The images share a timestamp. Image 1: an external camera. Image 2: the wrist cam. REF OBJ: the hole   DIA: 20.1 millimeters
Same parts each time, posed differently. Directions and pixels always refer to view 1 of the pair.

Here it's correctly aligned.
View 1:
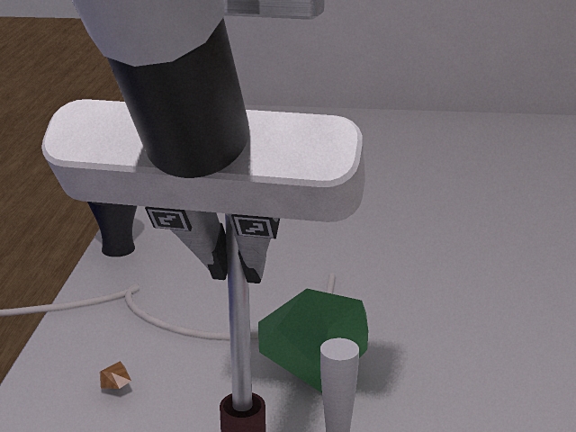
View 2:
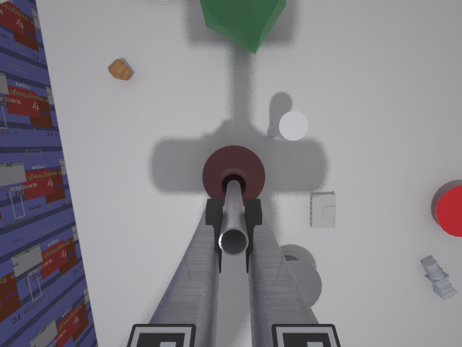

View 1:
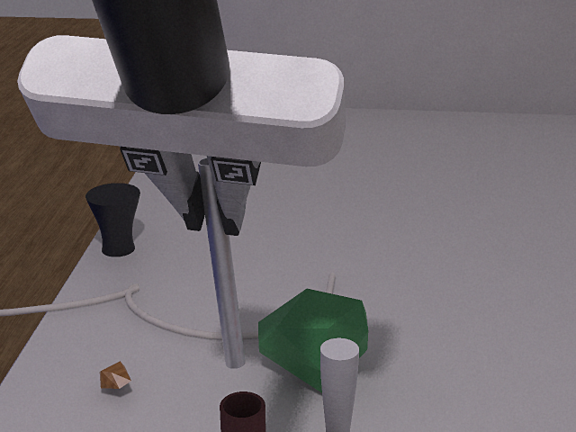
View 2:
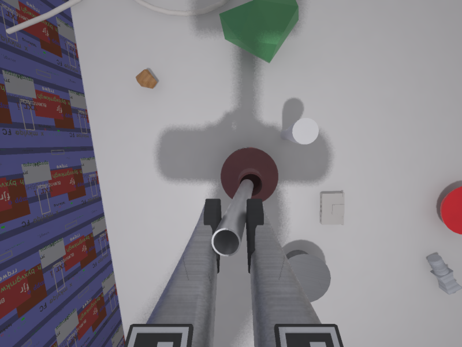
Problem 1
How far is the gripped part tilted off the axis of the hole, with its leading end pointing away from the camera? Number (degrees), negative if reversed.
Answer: -1
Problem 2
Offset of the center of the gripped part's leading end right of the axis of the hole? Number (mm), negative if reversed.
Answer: -2.8
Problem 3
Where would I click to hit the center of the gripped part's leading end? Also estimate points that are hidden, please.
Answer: [235, 362]
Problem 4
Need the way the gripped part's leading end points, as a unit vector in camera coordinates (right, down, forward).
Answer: [0.09, 0.90, 0.43]
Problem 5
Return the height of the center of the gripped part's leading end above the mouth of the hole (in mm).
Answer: 24.0 mm

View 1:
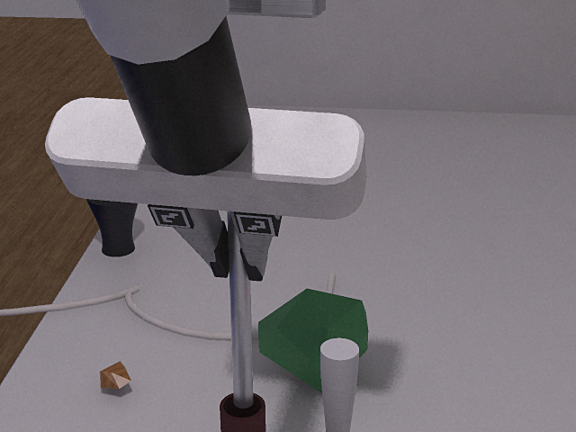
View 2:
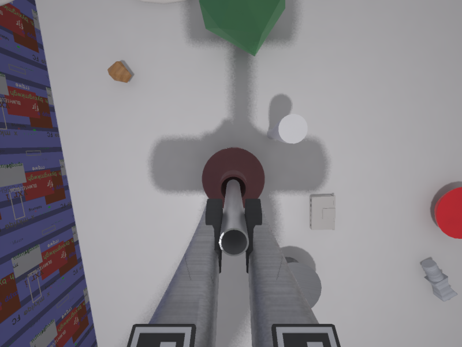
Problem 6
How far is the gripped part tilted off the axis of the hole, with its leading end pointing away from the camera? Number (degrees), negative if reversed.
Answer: 0
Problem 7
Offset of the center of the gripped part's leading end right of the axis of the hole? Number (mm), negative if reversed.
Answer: +0.6
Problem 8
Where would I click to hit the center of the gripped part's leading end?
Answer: [243, 402]
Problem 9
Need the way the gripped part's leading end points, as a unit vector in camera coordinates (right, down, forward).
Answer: [0.00, 0.89, 0.45]
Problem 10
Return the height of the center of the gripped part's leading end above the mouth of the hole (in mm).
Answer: 0.2 mm

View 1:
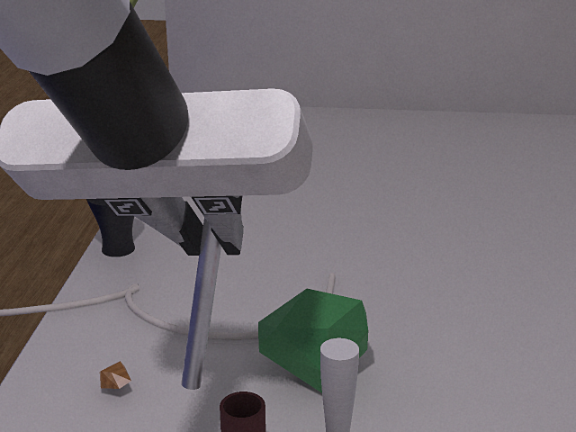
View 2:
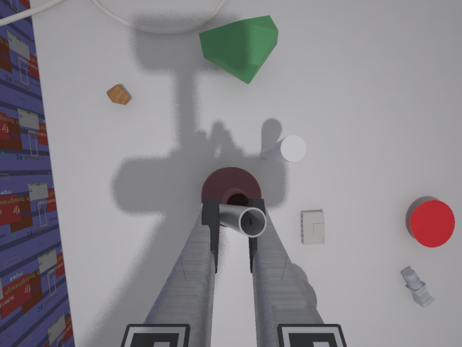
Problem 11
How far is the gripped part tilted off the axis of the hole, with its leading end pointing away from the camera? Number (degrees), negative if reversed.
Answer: -4
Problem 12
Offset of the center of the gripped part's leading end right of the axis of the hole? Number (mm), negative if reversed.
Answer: -26.3
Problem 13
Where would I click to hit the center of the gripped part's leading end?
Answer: [191, 384]
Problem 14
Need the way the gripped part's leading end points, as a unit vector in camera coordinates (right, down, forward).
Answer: [-0.16, 0.92, 0.36]
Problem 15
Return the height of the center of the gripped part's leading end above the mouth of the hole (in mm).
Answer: 10.2 mm

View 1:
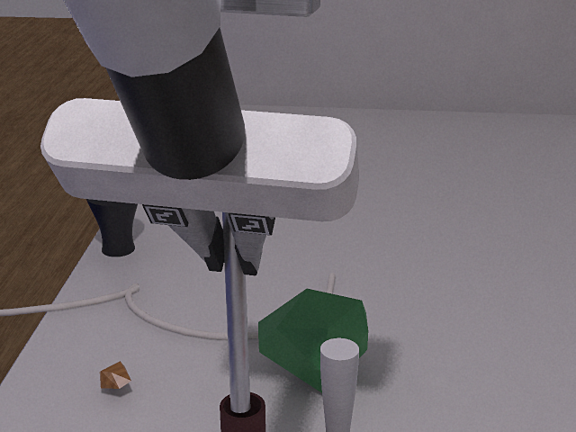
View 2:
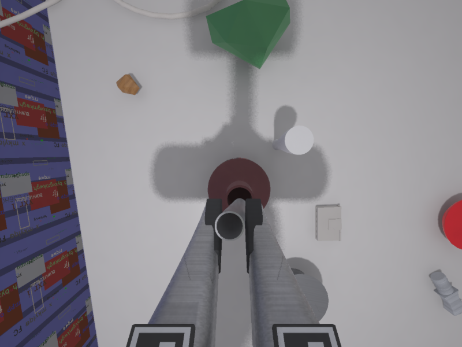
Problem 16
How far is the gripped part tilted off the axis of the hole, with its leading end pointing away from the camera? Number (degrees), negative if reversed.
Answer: -9
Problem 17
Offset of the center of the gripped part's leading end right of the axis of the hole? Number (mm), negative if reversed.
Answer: -1.0
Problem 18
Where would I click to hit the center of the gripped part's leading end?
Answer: [240, 407]
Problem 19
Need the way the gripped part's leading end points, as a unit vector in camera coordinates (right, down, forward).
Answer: [0.02, 0.95, 0.31]
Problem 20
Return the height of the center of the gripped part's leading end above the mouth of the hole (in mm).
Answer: 1.4 mm
